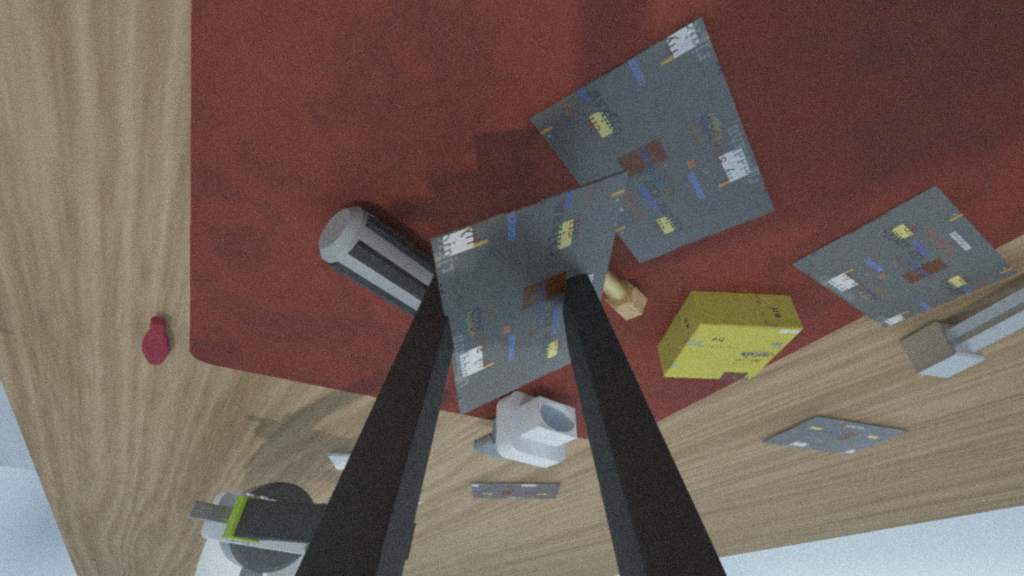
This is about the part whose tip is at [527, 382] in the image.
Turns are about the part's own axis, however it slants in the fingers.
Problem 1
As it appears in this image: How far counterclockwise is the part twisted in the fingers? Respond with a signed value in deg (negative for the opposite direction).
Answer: +28.0

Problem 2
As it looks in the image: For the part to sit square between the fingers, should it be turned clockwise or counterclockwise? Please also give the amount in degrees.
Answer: 28.0° clockwise

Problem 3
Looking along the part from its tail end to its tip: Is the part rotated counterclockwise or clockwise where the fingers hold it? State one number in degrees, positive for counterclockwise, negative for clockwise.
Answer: +28.0

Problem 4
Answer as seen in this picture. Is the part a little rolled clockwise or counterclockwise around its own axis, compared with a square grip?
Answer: counterclockwise
